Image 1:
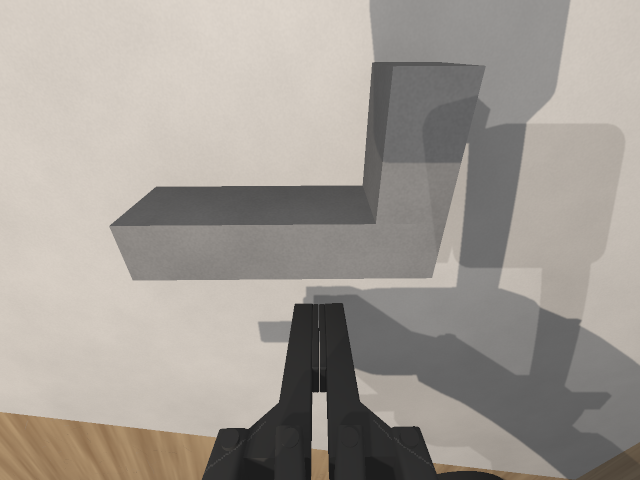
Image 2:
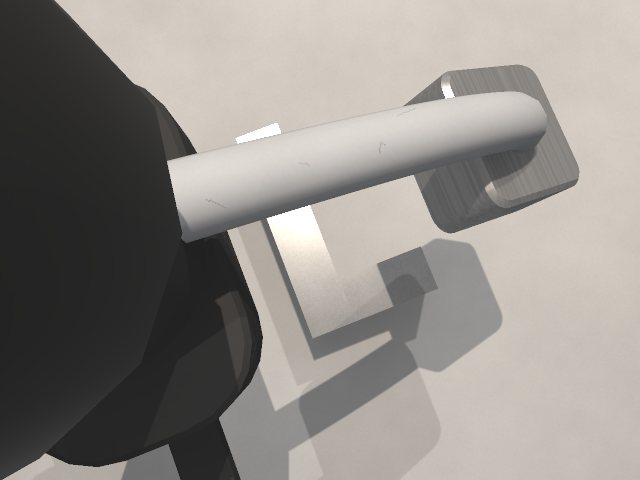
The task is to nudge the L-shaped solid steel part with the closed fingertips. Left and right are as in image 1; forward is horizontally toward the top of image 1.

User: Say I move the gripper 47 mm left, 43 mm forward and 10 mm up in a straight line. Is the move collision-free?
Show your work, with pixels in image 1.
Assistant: Path of the gripper's tip: (318, 315) to (164, 240)
Height above the table: 13 mm to 22 mm
After 39 mm, a finger hits the L-shaped solid steel part at (232, 261).
Answer: No.
